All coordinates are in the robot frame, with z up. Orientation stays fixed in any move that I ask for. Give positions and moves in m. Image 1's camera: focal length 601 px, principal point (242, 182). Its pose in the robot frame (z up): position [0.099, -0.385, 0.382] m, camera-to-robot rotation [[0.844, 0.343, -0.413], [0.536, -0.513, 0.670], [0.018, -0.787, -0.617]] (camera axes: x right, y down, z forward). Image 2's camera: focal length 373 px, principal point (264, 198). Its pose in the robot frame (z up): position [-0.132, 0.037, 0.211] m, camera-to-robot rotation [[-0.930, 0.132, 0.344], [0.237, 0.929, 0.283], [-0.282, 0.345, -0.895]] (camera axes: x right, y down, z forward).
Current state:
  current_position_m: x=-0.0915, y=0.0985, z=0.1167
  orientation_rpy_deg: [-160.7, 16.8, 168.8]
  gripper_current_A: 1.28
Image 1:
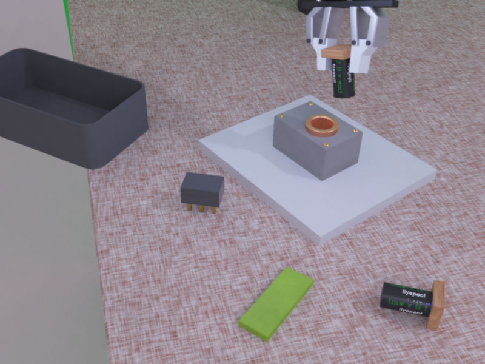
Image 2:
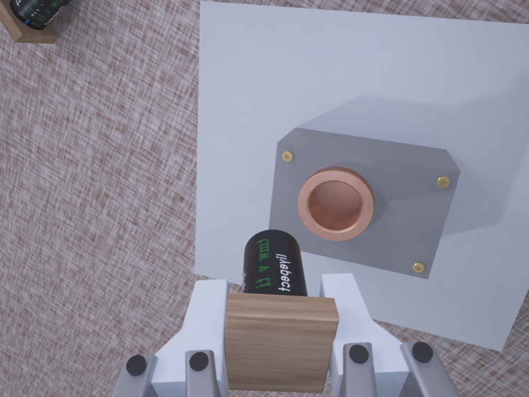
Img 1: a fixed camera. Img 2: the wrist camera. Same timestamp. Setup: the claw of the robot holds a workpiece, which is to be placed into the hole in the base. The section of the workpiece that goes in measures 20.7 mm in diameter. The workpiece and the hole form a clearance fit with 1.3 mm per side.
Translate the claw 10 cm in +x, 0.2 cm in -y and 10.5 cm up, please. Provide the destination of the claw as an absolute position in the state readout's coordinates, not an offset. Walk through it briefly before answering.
Now at x=-0.0915, y=0.0985, z=0.1167
Move by x=0.1000, y=-0.0020, z=0.1050
x: -0.0915 + 0.1000 = 0.0085
y: 0.0985 - 0.0020 = 0.0965
z: 0.1167 + 0.1050 = 0.2217
Answer: x=0.0085, y=0.0965, z=0.2217
